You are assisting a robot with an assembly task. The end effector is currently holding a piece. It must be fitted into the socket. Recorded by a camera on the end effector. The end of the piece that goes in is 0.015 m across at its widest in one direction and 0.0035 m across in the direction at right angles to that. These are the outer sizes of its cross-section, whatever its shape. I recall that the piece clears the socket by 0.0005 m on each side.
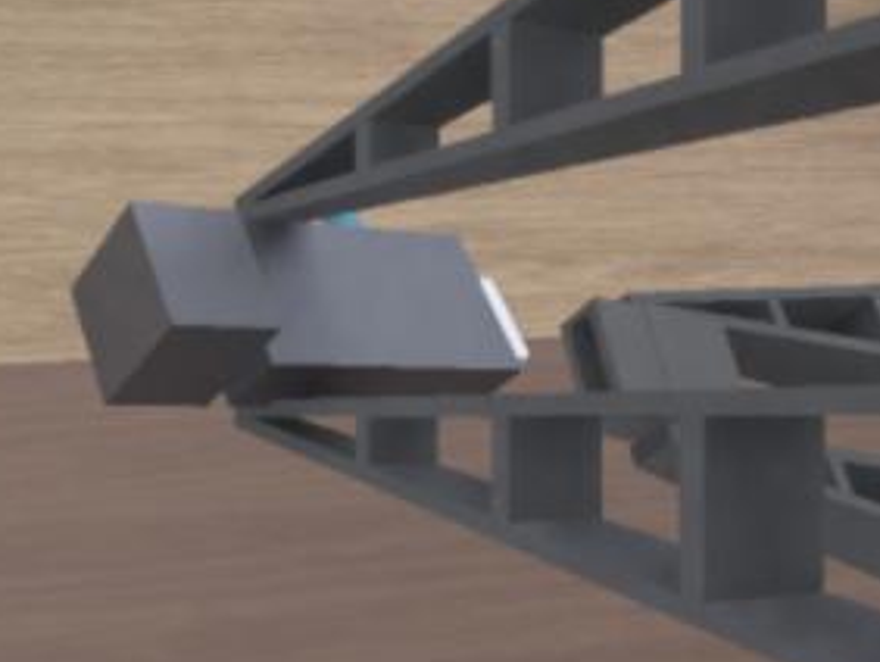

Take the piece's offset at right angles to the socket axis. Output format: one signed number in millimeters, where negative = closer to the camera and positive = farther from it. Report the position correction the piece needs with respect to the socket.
-4.1

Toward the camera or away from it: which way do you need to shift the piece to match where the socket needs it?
Toward

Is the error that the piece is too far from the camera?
Yes

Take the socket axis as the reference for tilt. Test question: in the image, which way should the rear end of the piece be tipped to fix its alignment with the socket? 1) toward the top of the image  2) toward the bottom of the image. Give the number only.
1

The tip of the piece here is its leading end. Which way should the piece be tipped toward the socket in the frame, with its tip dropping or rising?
dropping

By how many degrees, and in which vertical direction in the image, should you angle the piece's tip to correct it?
7.0° down

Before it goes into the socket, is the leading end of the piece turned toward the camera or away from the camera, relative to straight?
away

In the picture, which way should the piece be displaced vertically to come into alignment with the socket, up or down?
Down

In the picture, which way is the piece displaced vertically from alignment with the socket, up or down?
Up

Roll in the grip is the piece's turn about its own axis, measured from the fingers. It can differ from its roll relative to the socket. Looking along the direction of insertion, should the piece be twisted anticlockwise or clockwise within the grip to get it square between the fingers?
clockwise

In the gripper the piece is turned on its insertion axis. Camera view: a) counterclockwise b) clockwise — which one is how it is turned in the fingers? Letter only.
a
